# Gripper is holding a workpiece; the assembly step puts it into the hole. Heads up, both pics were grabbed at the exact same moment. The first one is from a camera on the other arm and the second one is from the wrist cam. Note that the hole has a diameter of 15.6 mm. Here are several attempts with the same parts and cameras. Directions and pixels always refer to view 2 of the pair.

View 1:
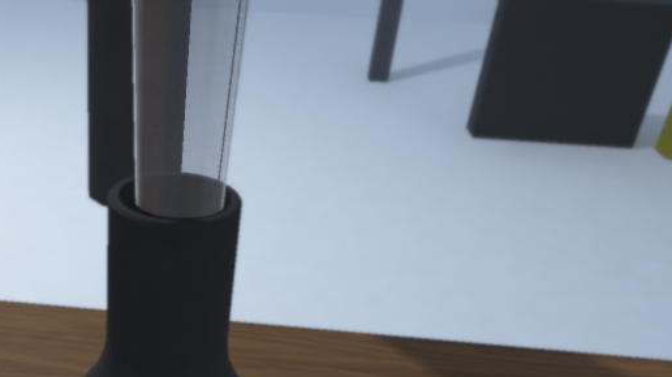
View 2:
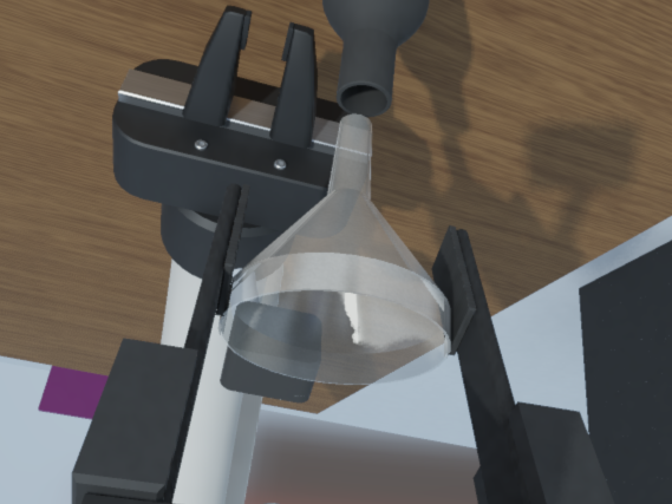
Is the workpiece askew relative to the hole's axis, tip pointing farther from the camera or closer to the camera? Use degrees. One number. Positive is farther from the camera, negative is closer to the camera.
5
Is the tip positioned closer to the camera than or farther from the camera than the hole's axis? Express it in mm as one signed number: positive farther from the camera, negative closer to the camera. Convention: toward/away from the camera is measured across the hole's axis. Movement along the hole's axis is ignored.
9.5
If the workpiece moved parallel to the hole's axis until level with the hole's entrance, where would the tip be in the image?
[356, 117]

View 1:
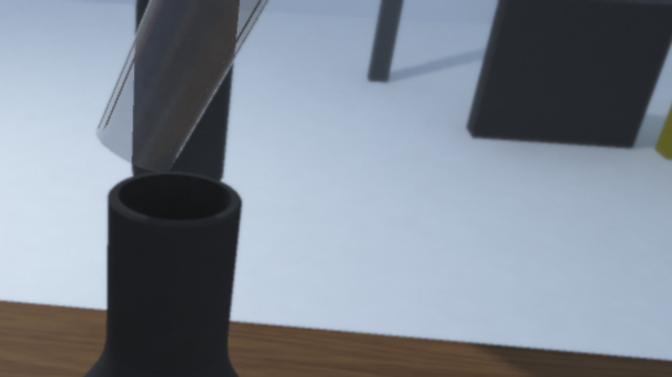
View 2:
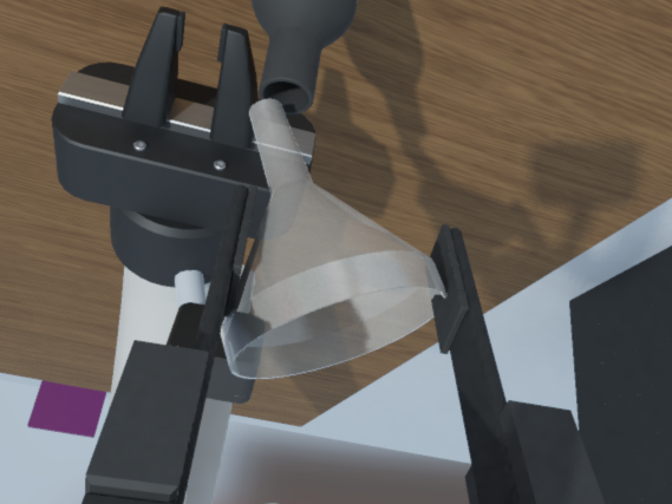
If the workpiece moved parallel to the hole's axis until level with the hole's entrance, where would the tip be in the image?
[268, 94]

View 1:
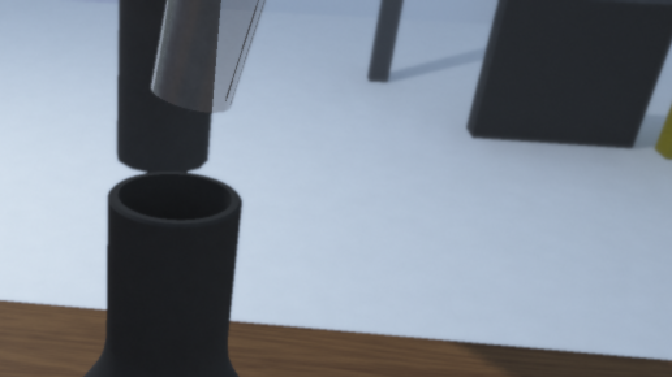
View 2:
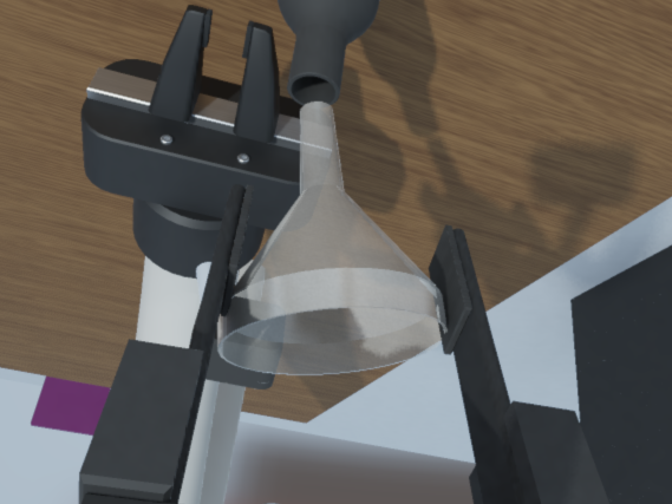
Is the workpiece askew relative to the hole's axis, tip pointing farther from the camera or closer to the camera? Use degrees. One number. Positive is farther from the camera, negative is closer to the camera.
-2
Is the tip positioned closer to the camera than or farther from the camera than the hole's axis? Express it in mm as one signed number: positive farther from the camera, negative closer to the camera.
-4.6
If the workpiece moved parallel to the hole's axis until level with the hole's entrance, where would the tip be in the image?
[320, 83]

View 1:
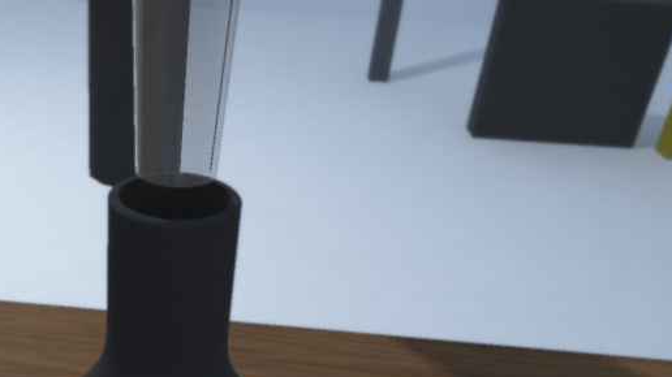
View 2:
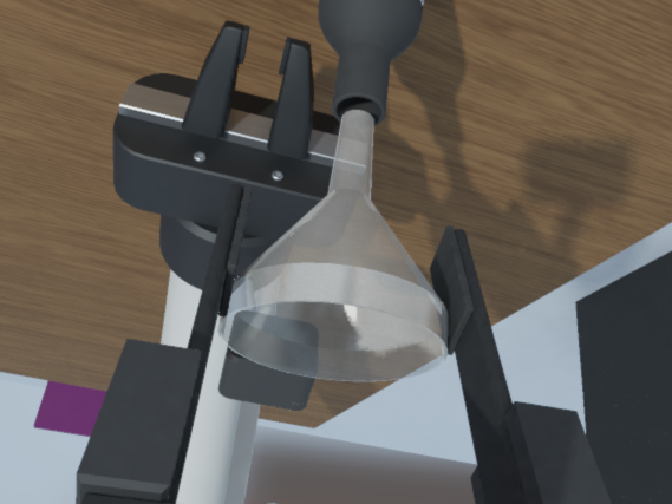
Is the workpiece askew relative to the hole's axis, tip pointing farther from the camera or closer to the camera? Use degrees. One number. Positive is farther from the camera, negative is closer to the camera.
0
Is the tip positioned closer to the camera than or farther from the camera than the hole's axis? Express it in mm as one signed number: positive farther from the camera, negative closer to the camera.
0.0
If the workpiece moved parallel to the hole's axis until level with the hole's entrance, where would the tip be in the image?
[358, 112]
